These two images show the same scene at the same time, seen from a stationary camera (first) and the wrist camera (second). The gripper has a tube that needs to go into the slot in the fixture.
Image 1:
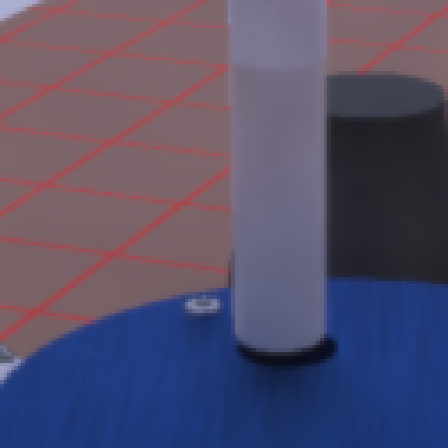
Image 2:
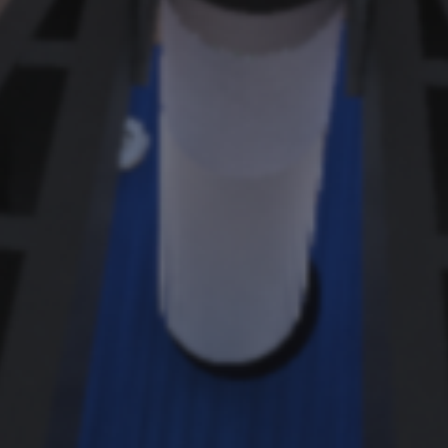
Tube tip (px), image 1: (280, 335)
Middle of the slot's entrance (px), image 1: (287, 347)
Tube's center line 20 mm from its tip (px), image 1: (278, 188)
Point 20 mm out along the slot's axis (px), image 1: (286, 200)
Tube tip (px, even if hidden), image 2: (231, 290)
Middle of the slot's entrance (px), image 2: (242, 296)
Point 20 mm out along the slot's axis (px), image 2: (250, 199)
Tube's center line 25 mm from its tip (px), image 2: (241, 164)
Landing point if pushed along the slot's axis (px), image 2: (231, 298)
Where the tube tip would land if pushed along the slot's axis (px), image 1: (280, 348)

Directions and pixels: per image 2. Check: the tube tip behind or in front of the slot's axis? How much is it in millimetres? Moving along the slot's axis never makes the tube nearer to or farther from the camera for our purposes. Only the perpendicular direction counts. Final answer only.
0.2 mm in front

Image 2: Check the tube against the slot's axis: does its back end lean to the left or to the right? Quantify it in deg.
0 degrees

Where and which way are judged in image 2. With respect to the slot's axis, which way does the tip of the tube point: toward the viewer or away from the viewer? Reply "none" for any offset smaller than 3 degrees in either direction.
none
